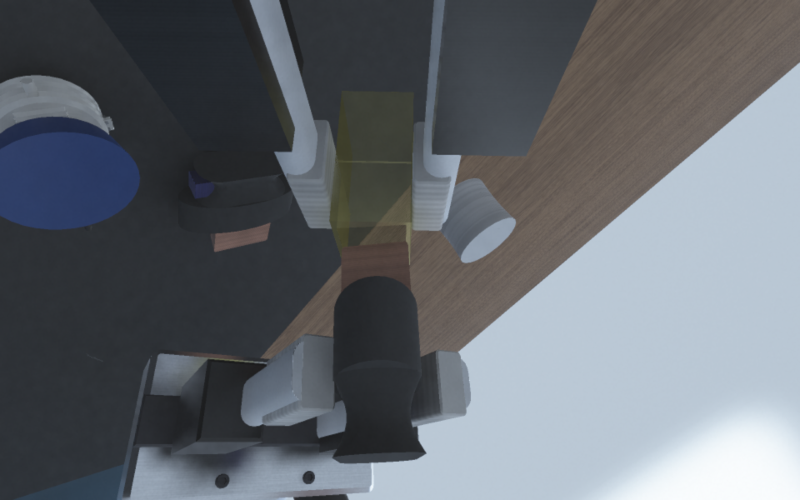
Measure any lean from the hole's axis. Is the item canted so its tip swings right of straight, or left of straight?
Left
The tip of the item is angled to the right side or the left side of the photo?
It is angled to the left side.
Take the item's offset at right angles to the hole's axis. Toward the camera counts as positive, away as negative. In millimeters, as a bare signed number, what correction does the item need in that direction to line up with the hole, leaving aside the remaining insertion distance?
4.7
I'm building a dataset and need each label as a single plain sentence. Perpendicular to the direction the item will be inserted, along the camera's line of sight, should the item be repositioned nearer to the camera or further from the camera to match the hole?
It should be repositioned nearer to the camera.
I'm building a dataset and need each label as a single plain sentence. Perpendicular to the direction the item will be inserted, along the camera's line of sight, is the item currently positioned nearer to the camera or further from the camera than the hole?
It is positioned further from the camera.
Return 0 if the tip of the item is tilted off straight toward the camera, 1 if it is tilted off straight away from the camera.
1
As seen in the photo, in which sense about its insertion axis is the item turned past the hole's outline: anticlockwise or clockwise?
clockwise
